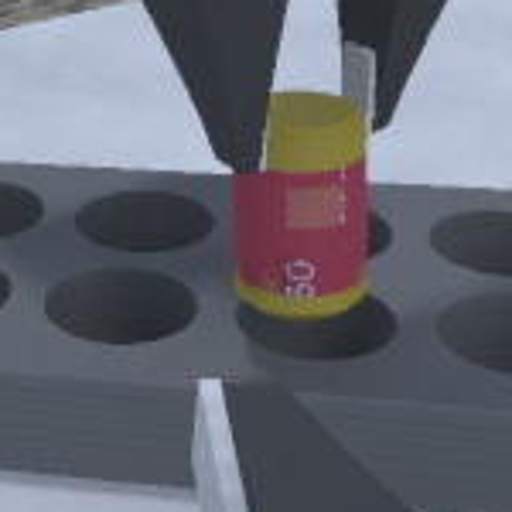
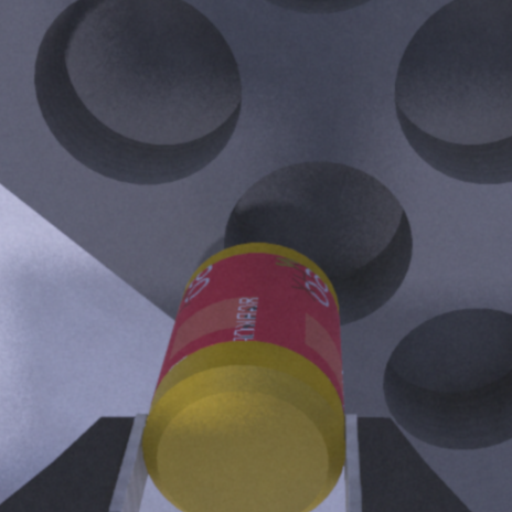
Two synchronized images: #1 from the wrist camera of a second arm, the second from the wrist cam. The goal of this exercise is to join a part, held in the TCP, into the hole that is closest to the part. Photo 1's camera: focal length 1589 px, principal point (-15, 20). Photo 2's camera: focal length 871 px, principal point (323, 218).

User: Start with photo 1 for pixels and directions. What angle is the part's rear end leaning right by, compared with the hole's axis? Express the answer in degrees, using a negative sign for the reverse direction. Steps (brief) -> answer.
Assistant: Leading end at (300, 294)
30 mm back along its center line: (298, 137)
If it were straight, that would be at (304, 140)
The difference has a component of 5.8 px left
At about 5.89 px/mm, that's 5.8 / 5.89 = 1.0 mm
Its rear end leans asin(1.0 / 30) = 2° that way, so its leading end points right
Answer: -2
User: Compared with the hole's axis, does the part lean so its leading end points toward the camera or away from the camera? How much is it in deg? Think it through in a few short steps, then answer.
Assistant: Leading end at (300, 294)
30 mm back along its center line: (298, 137)
If it were straight, that would be at (304, 140)
The difference has a component of 2.4 px away from the camera
At about 2.28 px/mm, that's 2.4 / 2.28 = 1.1 mm
Its rear end leans asin(1.1 / 30) = 2° that way, so its leading end points toward the camera
Answer: toward, 2 degrees
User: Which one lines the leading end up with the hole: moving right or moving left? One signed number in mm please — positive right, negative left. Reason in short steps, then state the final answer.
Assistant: Leading end at (300, 294), hole at (315, 318)
Gap along the axis ≈ 9.9 mm
Pushed straight in, it lands at (298, 343)
Its miss has a component of 16.2 px left
Scale that way ≈ 5.57 px/mm
Offset = 16.2 / 5.57 = 2.9 mm
Answer: 2.9
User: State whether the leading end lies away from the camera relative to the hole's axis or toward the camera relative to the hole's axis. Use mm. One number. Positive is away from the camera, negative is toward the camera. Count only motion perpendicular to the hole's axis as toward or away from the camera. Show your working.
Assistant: Photo 1: leading end at (300, 294), hole at (315, 318)
Photo 2: leading end at (260, 307), hole at (318, 248)
Let g be the gap along the axis, d the offset away from photo 1's camera, and s the offset to the right in photo 1
s ≈ -2.9 mm
In photo 1 it looks 4.1 mm out along the axis: 0.87 g + 0.49 d = 4.1
In photo 2 it looks 8.7 mm out along the axis: 0.47 g - 0.63 d + 0.62 s = 8.7
Solving: g = 9.9 mm, d = -9.3 mm
Answer: -9.3
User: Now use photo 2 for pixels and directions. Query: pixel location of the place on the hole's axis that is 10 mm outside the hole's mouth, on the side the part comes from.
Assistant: (318, 281)
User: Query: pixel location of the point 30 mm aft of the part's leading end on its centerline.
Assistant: (246, 433)
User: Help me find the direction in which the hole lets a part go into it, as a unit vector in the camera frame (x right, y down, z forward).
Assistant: [-0.01, -0.44, 0.90]
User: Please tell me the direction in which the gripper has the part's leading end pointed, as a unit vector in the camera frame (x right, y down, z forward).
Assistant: [-0.01, -0.40, 0.92]
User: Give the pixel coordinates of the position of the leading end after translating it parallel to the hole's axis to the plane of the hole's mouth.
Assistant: (264, 274)
